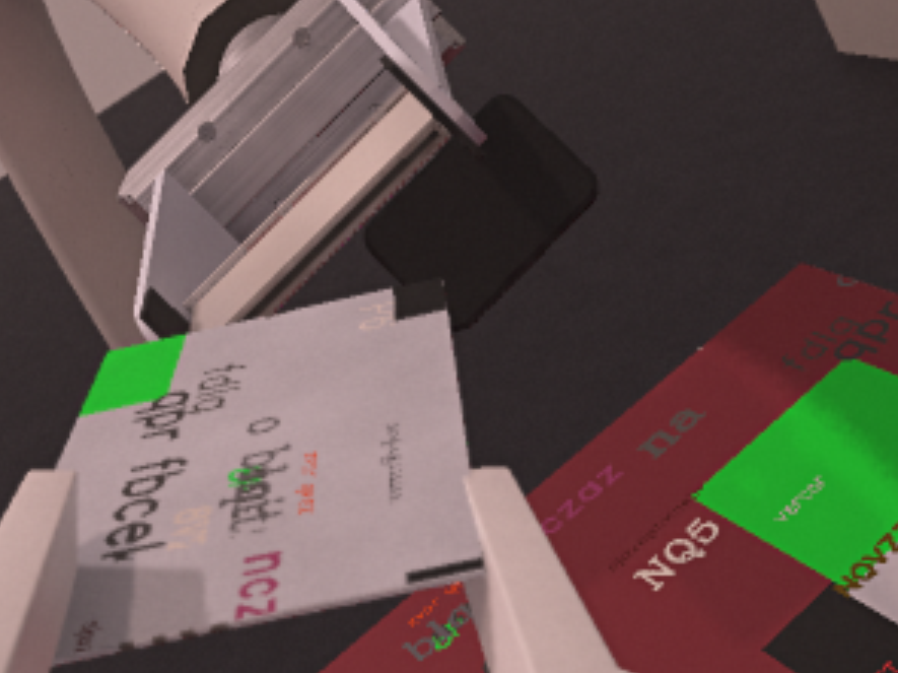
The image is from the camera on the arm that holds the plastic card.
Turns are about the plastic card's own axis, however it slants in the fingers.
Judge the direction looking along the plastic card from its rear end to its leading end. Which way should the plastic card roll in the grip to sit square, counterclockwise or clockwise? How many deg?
clockwise, 14°

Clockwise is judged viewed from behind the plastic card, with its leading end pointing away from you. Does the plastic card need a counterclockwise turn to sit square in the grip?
no

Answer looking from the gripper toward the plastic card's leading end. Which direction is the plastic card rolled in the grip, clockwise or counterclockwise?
counterclockwise

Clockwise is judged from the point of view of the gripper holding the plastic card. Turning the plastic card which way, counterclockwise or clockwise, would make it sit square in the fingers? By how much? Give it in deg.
clockwise, 14°
